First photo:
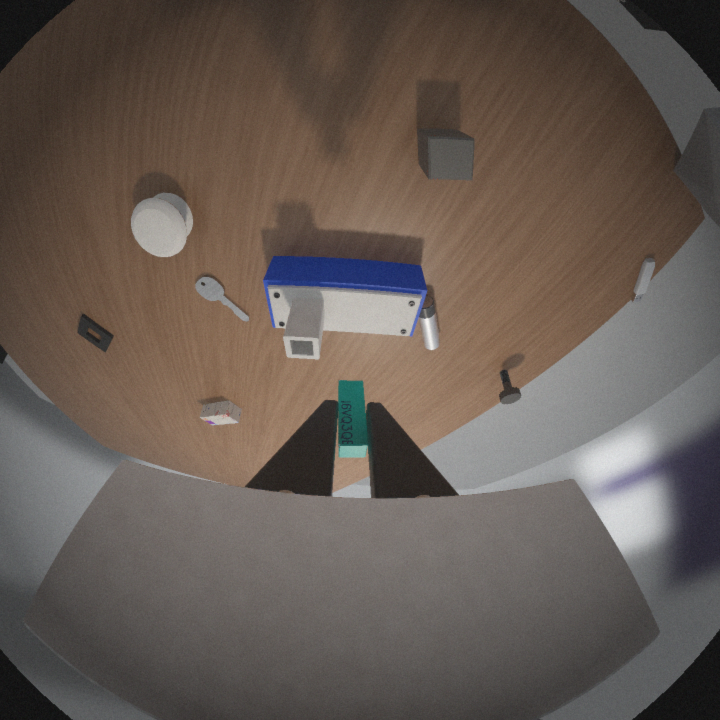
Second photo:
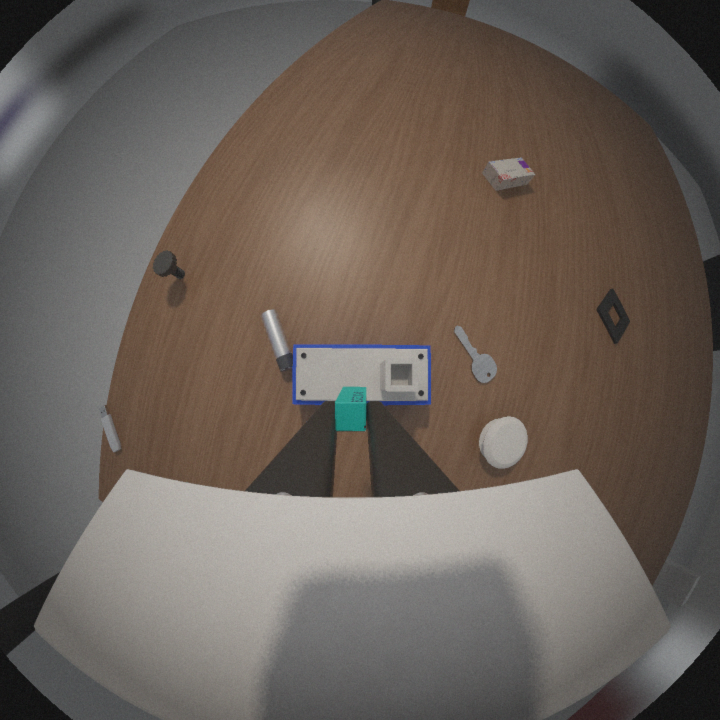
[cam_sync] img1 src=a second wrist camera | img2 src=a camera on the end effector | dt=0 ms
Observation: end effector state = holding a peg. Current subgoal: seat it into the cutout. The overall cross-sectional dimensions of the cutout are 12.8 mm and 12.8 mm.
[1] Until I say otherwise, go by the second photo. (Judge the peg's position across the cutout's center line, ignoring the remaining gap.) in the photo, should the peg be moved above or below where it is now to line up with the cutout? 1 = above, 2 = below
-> 1

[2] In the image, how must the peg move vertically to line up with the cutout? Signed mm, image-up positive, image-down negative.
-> +12.3 mm

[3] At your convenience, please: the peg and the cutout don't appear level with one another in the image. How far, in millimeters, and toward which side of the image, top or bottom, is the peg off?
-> Toward the bottom, 12.3 mm

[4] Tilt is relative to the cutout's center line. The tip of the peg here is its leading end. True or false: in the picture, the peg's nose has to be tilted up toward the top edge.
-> False

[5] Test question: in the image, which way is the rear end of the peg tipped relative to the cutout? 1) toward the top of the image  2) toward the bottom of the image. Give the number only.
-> 2

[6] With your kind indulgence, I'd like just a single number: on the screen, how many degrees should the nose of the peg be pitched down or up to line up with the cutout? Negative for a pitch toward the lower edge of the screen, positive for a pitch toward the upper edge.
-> -9°

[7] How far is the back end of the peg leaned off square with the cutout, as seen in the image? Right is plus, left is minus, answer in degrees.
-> -3°

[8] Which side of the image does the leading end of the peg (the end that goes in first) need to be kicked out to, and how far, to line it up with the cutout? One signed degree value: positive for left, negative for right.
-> 3°

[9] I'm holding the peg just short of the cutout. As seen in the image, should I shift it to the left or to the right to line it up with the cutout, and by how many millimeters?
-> To the right, 28.2 mm
